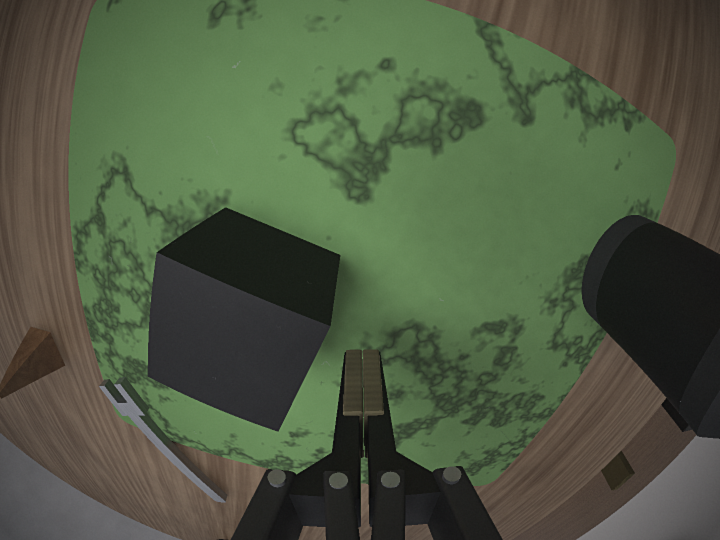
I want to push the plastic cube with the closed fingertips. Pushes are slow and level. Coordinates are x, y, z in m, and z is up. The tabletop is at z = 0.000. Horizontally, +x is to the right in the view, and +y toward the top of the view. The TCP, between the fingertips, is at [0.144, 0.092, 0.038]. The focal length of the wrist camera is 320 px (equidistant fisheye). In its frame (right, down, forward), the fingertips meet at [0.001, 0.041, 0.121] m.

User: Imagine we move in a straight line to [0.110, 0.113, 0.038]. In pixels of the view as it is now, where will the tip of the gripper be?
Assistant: [270, 329]

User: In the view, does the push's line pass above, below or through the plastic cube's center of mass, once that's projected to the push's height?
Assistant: Above it

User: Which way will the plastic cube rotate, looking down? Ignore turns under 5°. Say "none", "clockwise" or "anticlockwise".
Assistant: anticlockwise

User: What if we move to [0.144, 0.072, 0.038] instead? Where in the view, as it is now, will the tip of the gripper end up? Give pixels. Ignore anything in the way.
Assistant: [362, 408]

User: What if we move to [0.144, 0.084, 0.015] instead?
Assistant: [362, 354]

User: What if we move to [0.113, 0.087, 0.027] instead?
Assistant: [290, 364]

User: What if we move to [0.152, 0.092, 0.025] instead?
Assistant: [382, 354]

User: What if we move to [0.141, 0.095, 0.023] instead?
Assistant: [356, 344]

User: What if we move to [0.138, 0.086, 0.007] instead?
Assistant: [349, 341]
